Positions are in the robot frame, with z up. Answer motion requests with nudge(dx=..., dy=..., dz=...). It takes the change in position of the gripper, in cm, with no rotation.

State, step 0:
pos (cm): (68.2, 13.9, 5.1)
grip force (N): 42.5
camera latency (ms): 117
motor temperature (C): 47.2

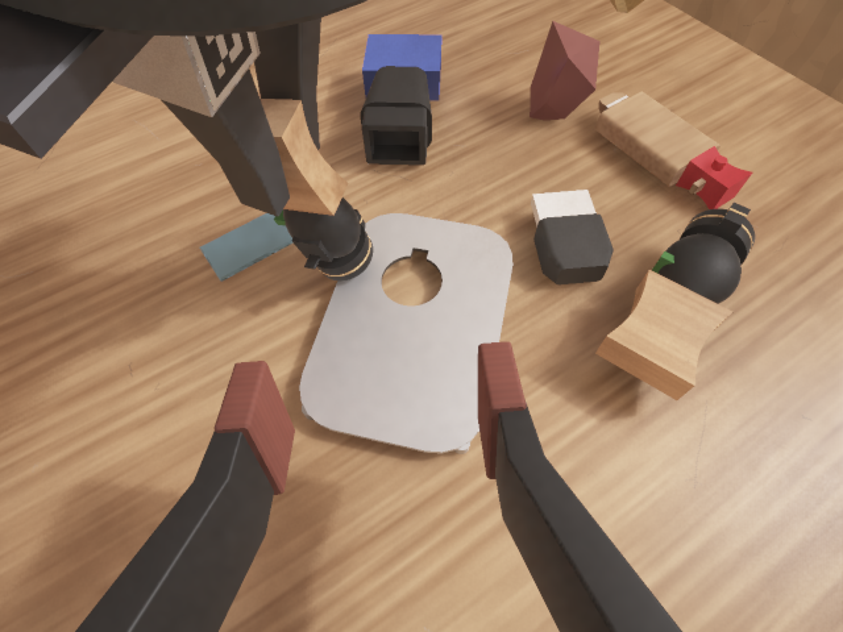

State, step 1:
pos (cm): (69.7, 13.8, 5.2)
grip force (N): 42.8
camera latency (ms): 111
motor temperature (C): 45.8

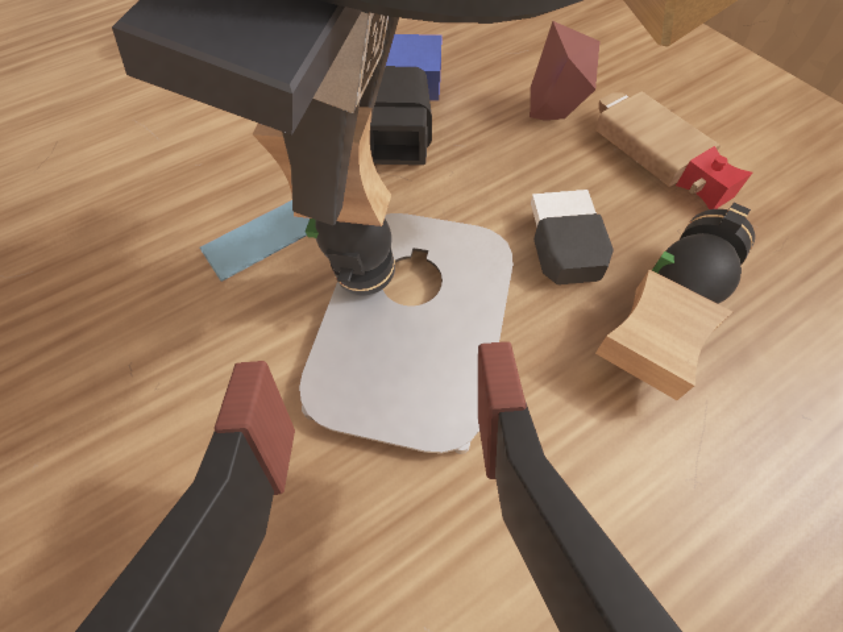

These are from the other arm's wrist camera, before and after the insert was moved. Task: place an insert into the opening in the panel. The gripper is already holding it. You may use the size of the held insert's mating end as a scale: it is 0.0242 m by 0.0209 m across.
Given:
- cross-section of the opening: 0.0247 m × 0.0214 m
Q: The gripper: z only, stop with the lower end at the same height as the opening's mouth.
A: nudge(dx=0.0, dy=0.0, dz=-0.2)
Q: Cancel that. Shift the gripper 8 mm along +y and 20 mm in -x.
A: nudge(dx=-2.0, dy=0.8, dz=0.0)
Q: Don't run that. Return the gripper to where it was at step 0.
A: nudge(dx=-1.5, dy=0.1, dz=-0.1)
